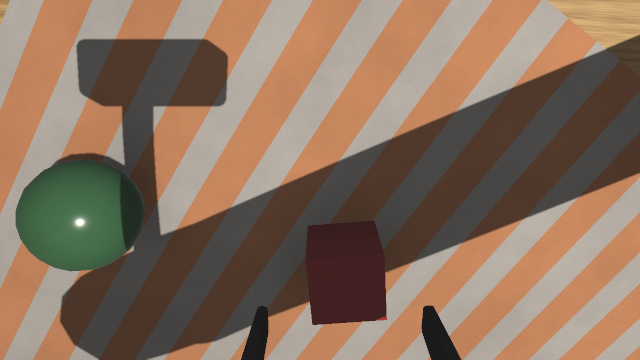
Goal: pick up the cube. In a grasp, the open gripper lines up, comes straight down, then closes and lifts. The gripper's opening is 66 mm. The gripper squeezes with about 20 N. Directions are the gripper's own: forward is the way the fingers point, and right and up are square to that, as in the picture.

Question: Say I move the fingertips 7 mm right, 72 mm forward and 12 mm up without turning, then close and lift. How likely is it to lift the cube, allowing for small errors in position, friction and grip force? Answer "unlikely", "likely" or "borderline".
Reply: borderline

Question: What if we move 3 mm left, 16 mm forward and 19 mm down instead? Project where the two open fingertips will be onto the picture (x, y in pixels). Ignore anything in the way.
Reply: (268, 330) and (405, 330)

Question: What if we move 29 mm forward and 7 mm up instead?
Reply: (274, 268) and (409, 267)

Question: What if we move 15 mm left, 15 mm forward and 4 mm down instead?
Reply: (240, 305) and (381, 305)

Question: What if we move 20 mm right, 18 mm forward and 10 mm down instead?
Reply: (314, 311) and (452, 311)

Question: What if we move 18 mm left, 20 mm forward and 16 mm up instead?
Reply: (233, 261) and (375, 260)

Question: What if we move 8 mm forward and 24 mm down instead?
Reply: (272, 348) and (413, 348)

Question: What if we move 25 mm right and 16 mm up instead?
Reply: (325, 286) and (484, 286)
